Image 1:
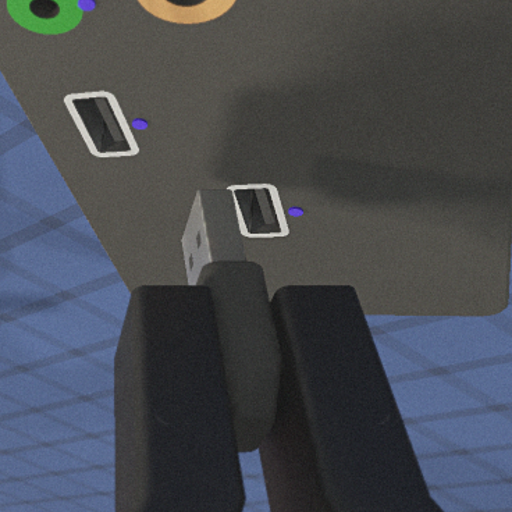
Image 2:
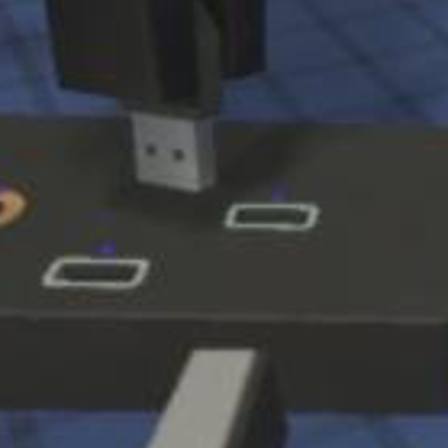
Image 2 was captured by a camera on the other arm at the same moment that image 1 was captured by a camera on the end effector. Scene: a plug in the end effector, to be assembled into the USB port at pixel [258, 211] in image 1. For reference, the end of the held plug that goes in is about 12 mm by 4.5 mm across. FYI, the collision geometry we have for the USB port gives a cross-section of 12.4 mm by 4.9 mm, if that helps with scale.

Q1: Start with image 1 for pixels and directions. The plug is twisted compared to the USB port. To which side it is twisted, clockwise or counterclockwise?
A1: Clockwise

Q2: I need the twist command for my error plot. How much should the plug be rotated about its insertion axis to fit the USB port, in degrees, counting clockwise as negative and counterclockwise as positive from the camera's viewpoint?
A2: 23°

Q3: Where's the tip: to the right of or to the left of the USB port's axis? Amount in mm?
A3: left, 7 mm

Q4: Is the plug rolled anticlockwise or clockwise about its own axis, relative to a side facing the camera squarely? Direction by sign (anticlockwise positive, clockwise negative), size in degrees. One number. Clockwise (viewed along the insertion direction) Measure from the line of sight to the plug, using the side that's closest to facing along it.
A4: -17

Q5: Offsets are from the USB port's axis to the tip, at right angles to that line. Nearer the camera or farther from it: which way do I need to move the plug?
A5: Farther from it.

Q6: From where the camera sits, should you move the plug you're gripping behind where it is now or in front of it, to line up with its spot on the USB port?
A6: Behind
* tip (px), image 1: [205, 215]
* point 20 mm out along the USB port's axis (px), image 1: [250, 336]
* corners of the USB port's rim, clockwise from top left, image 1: [233, 189], [268, 187], [282, 232], [248, 233]
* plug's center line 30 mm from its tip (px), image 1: [244, 429]
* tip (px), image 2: [177, 183]
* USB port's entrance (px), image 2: [271, 216]
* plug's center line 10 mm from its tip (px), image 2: [172, 123]
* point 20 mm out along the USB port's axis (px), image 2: [260, 111]
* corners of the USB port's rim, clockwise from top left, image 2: [237, 207], [312, 209], [306, 225], [230, 223]
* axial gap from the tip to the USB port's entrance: 9 mm
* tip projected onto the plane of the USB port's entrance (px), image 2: [184, 228]
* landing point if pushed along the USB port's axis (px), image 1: [211, 161]
